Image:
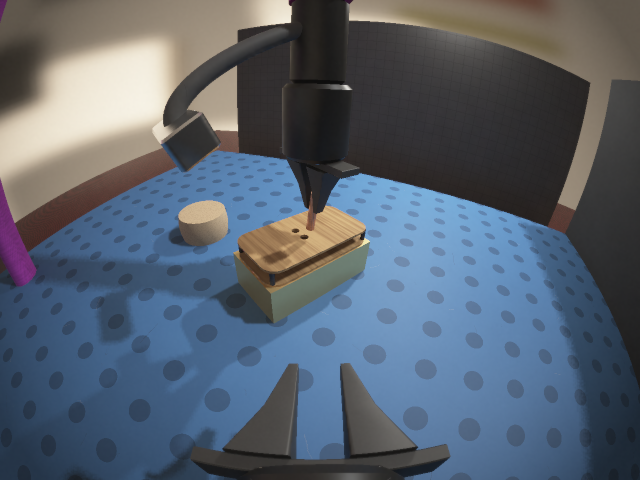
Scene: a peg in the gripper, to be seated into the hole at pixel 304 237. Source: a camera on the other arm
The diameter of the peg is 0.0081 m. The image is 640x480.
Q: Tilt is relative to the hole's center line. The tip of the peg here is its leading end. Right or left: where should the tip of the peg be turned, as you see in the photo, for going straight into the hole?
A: right
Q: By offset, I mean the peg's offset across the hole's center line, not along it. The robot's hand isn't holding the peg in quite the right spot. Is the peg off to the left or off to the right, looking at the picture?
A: It's off to the right.
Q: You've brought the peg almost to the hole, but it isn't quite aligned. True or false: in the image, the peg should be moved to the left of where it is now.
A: True
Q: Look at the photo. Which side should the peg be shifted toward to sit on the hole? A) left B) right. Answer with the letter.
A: A
